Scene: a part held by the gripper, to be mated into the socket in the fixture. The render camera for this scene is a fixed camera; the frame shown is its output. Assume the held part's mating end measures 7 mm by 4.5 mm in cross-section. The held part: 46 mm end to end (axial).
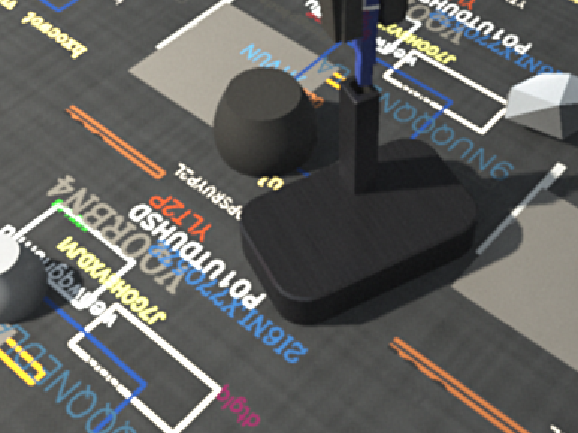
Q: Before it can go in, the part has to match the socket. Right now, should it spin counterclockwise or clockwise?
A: counterclockwise
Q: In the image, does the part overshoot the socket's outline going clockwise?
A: Yes.
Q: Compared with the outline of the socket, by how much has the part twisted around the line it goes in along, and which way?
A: Clockwise, 15°.
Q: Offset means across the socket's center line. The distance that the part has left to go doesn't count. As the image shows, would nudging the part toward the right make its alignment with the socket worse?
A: Yes
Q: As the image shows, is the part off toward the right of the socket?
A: Yes
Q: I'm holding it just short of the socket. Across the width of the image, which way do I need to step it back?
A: To the left.
